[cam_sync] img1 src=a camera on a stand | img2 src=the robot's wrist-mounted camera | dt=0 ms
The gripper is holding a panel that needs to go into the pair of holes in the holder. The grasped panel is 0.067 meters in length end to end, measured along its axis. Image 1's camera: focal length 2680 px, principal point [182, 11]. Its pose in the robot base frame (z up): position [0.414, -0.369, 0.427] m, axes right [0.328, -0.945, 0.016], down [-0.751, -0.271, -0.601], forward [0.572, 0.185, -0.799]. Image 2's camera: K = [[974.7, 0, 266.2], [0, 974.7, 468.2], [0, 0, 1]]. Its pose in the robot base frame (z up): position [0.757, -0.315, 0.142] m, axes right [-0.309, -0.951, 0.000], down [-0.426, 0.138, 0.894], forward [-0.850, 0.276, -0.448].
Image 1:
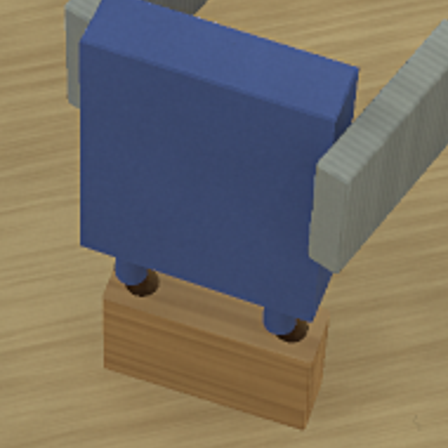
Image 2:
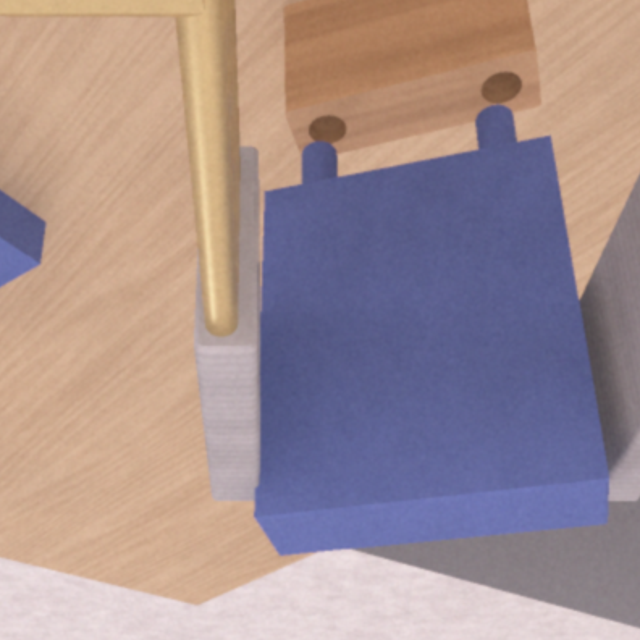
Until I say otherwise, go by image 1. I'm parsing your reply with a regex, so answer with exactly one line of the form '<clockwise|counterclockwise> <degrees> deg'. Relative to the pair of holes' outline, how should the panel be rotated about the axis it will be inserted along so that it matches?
counterclockwise 2 deg
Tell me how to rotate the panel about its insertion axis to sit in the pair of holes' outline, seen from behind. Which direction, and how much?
Counterclockwise, 2 degrees
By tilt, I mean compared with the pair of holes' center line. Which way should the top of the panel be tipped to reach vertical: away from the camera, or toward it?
toward
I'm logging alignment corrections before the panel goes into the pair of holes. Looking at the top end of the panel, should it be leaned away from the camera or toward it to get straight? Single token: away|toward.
toward
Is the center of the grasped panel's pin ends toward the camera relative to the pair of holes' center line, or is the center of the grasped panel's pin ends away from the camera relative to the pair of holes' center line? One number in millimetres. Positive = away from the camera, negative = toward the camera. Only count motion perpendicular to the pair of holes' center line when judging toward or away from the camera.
-0.9
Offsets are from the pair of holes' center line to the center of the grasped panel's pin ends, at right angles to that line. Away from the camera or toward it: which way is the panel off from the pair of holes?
toward
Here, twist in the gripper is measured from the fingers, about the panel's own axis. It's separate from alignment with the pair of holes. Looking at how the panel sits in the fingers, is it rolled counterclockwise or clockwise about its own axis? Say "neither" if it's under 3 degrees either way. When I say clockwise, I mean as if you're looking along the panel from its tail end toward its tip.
Counterclockwise
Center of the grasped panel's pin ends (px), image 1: [204, 298]
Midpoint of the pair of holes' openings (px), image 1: [216, 304]
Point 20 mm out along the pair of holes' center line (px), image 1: [219, 243]
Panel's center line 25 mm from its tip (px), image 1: [209, 213]
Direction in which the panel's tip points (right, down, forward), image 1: [-0.03, 0.64, 0.77]
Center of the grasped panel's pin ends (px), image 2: [404, 135]
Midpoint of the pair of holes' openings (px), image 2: [412, 109]
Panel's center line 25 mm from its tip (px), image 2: [412, 258]
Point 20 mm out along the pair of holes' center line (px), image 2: [421, 208]
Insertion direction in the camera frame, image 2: [0.00, -0.89, 0.45]
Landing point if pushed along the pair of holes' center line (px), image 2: [403, 118]
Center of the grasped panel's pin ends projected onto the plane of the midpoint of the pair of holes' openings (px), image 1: [204, 308]
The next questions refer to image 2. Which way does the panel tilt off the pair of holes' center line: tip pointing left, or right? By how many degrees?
1 degree right
